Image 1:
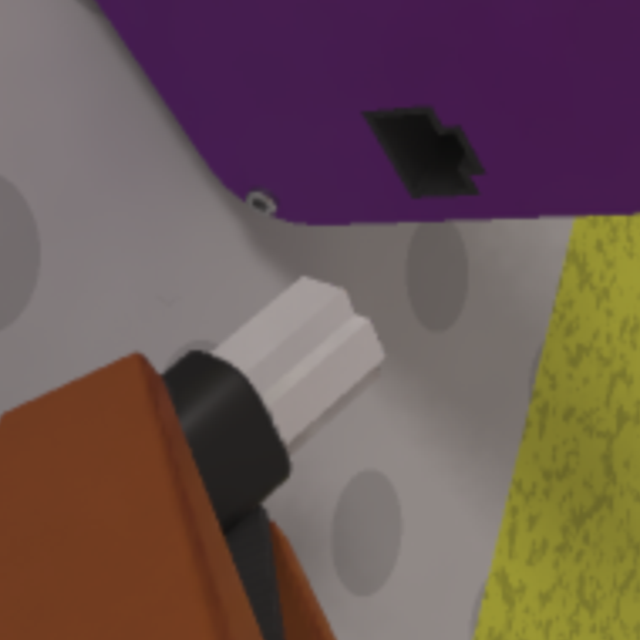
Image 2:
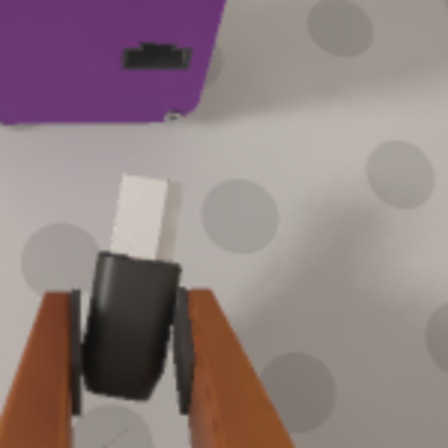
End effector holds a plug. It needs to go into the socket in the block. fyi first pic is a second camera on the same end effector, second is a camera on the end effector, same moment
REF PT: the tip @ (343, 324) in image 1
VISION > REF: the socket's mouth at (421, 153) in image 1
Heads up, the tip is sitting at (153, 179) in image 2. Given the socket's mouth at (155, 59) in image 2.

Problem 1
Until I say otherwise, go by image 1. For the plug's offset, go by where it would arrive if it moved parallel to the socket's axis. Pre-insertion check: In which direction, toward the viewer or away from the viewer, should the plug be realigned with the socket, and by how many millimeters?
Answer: Away from the viewer, 3 mm
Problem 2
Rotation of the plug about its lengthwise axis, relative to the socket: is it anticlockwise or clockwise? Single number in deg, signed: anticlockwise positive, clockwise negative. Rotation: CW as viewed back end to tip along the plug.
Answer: 0
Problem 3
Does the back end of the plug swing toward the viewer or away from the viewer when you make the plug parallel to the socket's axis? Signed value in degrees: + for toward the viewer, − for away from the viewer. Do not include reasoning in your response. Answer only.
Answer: 5
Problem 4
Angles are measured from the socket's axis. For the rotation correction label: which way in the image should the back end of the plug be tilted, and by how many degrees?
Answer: Right, 20°
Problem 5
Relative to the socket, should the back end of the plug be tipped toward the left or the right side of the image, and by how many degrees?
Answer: Toward the right side, 20 degrees
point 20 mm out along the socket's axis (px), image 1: (356, 282)
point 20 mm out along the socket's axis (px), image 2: (160, 148)
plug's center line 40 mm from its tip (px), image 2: (118, 385)
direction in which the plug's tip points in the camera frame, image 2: [0.16, -0.99, 0.01]
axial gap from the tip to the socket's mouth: 28 mm
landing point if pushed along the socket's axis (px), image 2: (147, 52)
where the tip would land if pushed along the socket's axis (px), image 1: (434, 140)
